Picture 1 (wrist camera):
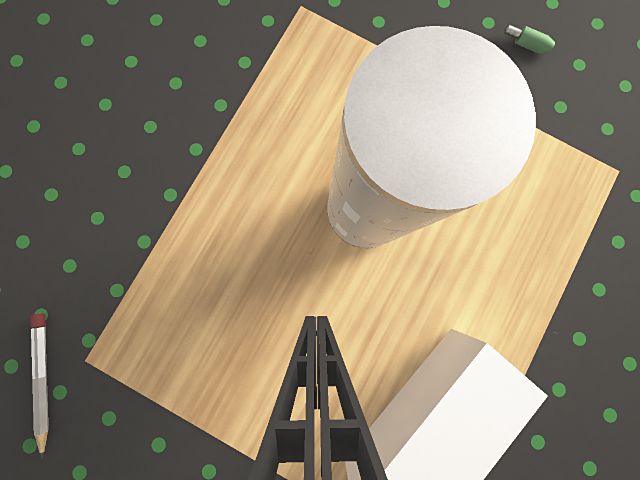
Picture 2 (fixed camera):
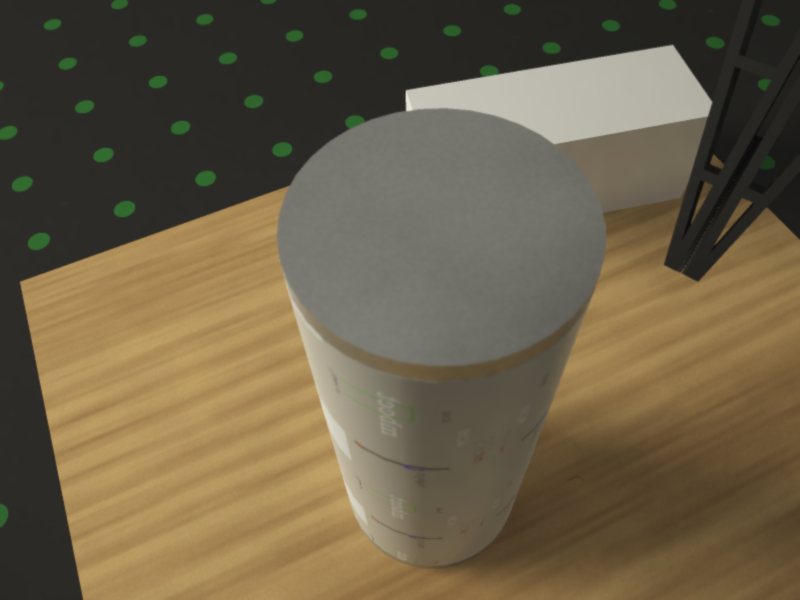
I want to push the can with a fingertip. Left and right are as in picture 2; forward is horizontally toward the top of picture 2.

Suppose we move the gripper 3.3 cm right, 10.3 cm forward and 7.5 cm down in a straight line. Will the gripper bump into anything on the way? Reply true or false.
true
